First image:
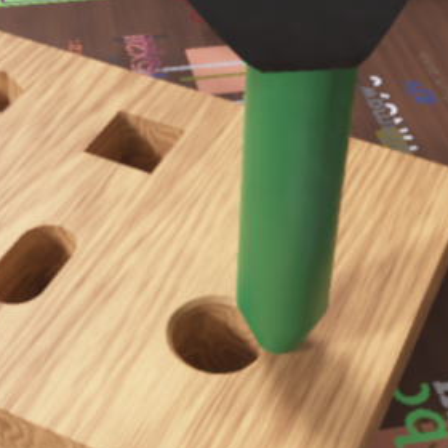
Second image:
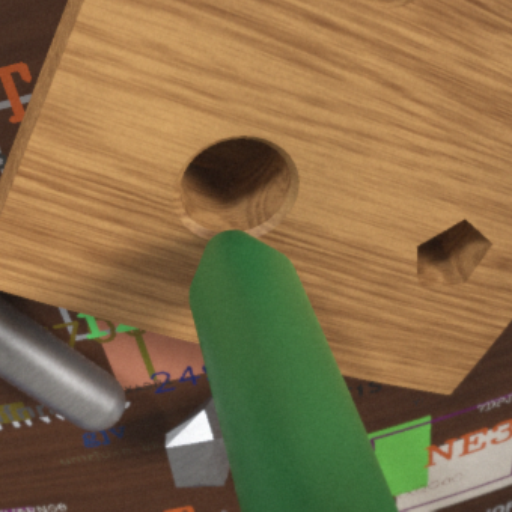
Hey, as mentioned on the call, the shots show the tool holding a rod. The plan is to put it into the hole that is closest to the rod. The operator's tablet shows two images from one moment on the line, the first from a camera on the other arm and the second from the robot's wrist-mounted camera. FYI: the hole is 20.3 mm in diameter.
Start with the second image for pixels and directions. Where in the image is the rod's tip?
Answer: [229, 250]
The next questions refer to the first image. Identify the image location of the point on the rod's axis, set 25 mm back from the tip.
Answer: [286, 250]
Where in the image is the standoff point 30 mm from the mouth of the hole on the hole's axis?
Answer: [224, 233]
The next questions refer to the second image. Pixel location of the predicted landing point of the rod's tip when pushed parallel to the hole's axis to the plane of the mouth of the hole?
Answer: [229, 249]
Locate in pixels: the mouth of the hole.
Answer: [236, 191]
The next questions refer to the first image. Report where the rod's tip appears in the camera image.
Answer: [278, 337]
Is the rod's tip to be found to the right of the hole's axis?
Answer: yes
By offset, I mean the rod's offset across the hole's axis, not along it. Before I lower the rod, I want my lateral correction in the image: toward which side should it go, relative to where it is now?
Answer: The left.
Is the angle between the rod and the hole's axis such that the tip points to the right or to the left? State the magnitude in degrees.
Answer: 1 deg right
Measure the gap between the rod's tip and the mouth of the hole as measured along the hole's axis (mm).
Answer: 0
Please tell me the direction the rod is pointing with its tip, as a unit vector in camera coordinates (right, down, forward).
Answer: [-0.01, 0.76, 0.65]
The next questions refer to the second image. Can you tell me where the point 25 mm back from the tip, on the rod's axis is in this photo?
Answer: [261, 341]
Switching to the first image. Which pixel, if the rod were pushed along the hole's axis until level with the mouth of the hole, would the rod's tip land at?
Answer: [278, 339]
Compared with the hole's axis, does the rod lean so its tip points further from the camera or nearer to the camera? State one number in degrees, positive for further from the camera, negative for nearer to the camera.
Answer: -4
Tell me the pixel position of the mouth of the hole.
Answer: [218, 333]
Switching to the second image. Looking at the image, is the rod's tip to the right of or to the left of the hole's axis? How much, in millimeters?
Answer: 4 mm left
